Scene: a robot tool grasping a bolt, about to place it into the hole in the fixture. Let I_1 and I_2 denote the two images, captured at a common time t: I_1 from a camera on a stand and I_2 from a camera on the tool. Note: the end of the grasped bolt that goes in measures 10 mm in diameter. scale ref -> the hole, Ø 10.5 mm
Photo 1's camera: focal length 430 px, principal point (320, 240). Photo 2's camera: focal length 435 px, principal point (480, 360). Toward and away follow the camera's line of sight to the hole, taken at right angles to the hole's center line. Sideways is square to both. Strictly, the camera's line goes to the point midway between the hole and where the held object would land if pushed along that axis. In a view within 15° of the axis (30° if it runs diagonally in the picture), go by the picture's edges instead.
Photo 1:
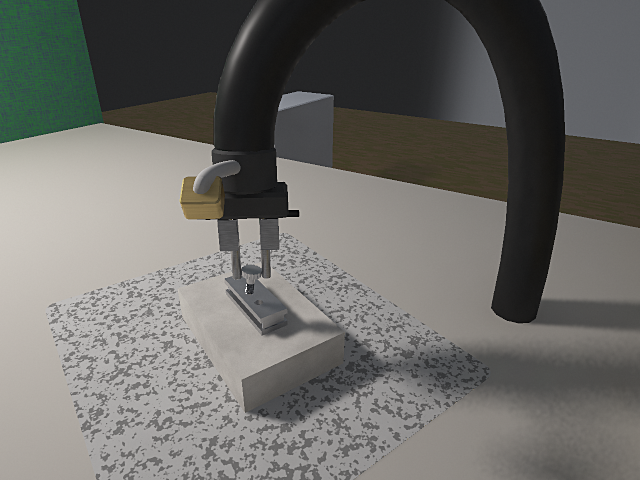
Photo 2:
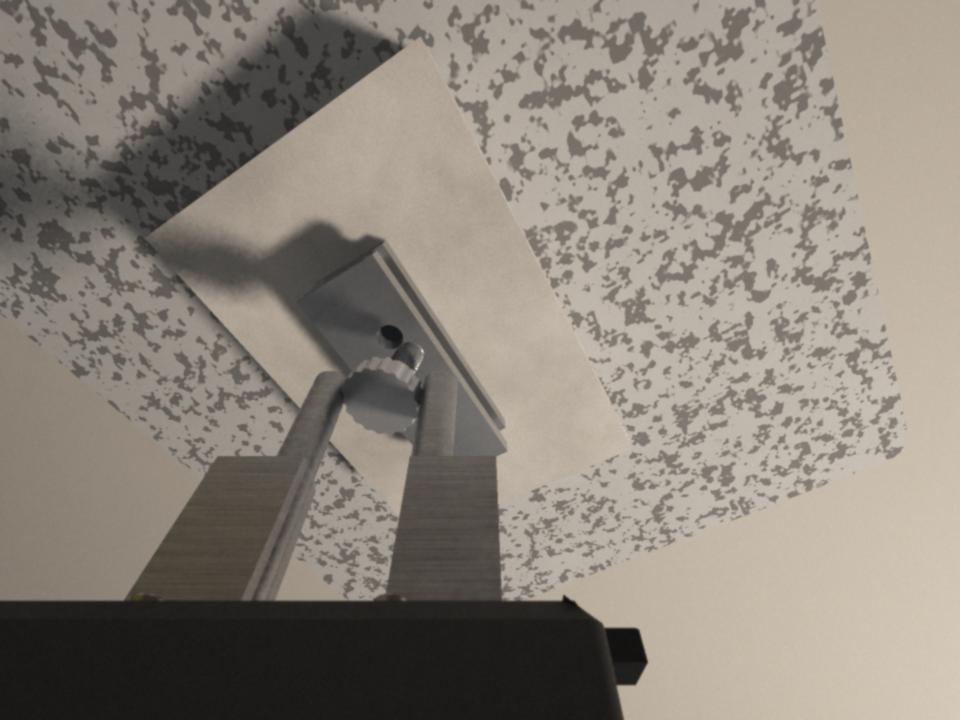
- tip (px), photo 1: (249, 292)
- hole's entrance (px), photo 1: (258, 302)
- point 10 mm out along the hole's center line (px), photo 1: (258, 295)
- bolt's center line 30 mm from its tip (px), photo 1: (251, 271)
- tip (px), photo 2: (411, 352)
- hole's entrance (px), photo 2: (389, 337)
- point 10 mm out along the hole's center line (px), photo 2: (385, 348)
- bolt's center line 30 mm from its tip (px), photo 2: (382, 398)
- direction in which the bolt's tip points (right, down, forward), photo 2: [0.16, -0.47, 0.87]
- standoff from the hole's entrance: 15.0 mm
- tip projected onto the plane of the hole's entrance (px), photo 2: (416, 335)
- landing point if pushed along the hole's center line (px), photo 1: (250, 303)

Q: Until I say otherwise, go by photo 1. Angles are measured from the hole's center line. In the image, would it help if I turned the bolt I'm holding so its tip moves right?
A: Yes

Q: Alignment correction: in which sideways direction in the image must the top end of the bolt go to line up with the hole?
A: Left
